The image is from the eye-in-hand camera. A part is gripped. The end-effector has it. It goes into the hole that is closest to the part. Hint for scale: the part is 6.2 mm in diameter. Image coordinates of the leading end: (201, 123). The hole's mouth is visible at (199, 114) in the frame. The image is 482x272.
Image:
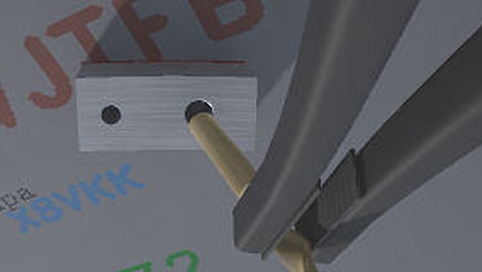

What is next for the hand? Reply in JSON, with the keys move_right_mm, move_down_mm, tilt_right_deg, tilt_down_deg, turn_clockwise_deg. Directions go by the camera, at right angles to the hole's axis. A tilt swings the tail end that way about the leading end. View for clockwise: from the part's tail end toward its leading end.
{"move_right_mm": 0.3, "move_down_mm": 0.0, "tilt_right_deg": -15, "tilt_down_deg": -11, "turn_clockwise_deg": 0}
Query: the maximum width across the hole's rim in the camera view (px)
29
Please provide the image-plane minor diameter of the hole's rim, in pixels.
27
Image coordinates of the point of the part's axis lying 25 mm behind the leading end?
(241, 176)
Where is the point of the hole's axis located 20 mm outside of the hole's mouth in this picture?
(206, 135)
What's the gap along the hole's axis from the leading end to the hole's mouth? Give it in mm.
Can't tell exactly when looking along the axis: probably 0 to 15 mm. A side view would settle it.
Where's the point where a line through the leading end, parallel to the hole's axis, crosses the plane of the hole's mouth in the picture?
(197, 114)
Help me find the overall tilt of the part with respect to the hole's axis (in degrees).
19
